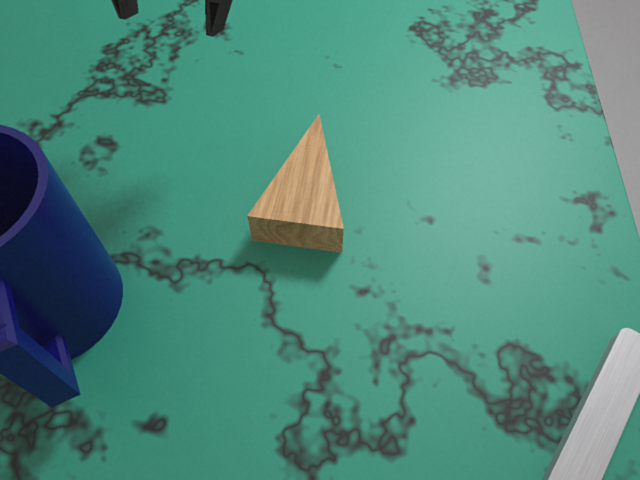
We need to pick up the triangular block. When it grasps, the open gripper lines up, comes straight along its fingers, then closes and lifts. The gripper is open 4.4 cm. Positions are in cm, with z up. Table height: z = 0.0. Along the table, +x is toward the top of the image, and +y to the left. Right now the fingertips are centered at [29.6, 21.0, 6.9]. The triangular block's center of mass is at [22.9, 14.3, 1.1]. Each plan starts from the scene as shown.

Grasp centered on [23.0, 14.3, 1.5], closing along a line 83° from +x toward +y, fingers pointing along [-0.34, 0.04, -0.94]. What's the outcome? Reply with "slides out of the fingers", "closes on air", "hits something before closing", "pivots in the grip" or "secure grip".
secure grip

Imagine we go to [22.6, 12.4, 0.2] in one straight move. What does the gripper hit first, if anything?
The triangular block

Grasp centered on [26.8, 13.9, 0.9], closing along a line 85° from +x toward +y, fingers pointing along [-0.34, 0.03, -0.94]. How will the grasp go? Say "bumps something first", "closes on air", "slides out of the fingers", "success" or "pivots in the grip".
success

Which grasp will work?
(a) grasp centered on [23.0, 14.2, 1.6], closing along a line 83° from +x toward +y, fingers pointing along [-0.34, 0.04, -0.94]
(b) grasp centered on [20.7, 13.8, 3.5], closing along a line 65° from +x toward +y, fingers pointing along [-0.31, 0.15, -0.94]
(a)

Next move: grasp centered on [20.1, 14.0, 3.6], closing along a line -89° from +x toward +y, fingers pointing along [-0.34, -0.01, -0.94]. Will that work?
No

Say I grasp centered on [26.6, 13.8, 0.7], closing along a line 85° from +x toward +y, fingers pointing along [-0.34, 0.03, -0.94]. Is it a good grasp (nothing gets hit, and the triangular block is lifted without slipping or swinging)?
Yes.
